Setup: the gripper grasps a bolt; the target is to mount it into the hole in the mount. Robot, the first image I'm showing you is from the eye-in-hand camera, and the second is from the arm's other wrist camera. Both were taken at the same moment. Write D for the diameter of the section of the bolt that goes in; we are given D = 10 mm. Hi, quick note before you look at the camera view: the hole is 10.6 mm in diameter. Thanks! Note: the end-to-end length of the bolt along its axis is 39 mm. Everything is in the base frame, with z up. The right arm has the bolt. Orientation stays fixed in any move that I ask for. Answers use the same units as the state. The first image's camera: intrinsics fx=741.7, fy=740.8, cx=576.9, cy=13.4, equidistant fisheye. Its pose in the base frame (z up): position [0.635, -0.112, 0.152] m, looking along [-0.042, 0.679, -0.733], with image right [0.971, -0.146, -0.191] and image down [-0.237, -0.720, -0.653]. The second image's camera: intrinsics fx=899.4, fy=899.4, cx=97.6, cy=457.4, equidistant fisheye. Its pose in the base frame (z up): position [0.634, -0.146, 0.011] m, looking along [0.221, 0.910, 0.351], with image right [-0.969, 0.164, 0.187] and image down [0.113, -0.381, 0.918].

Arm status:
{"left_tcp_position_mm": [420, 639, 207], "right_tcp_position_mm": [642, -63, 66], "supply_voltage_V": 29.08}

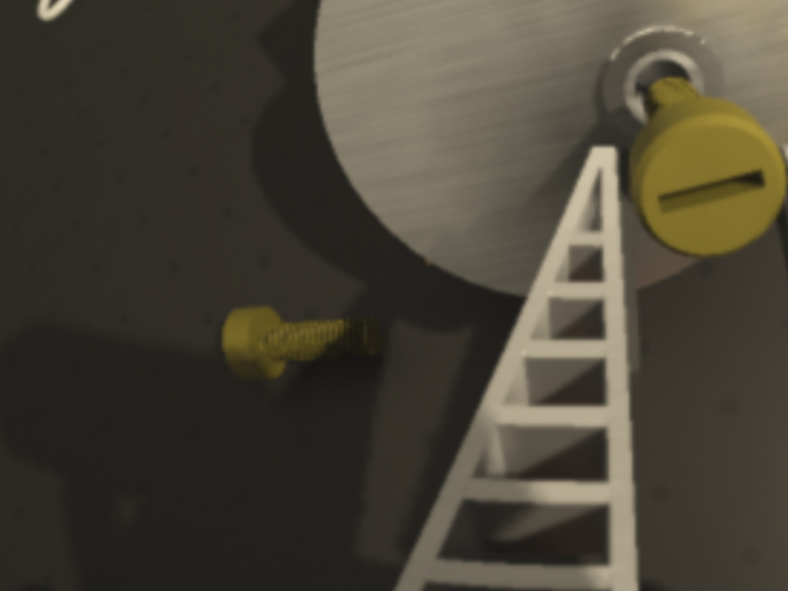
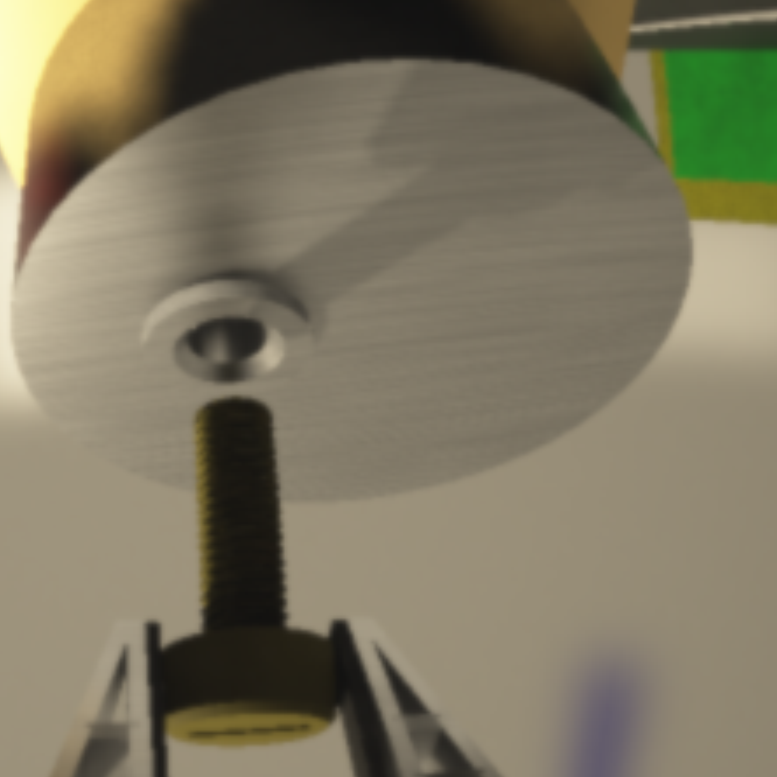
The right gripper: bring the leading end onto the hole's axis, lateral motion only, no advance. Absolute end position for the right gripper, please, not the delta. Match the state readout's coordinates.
[642, -63, 66]
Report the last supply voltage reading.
29.08 V
